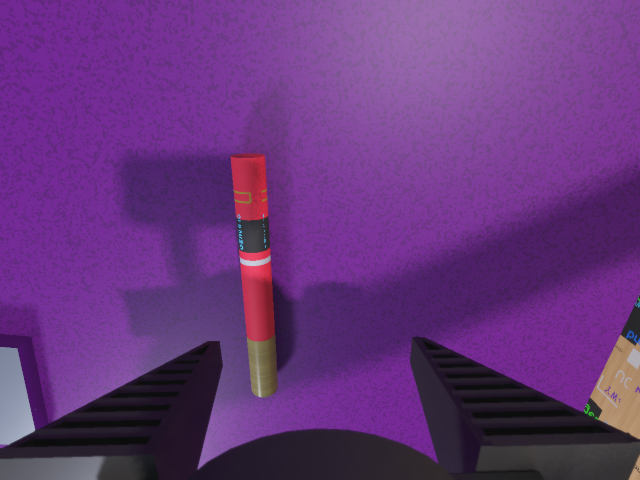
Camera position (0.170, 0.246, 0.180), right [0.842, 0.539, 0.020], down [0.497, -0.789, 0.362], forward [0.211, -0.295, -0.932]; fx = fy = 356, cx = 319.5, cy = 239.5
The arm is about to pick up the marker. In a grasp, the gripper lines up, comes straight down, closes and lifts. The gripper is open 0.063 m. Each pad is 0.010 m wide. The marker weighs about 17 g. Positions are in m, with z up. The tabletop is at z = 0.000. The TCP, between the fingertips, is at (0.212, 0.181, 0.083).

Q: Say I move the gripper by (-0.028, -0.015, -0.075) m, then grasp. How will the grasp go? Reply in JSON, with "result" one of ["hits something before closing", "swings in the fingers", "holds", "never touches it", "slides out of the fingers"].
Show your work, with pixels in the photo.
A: Open fingertips: (194, 256) and (314, 254)
Their height above the table: 0.008 m
Way in: clear.
The fingers overlap it by 0.008 m from their tips.
Width at the pads: 0.015 m
Once gripped, the pads press on it about 5° from head-on.
Weight: about 17 g
Center of mass: (257, 287), 0.019 m horizontally from the middle of where it's gripped
The pads can hold that.
Answer: {"result": "holds"}

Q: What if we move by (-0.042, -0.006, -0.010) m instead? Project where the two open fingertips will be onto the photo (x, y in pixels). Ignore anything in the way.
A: (109, 292) and (295, 288)

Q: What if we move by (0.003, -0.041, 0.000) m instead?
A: (178, 435) and (349, 431)
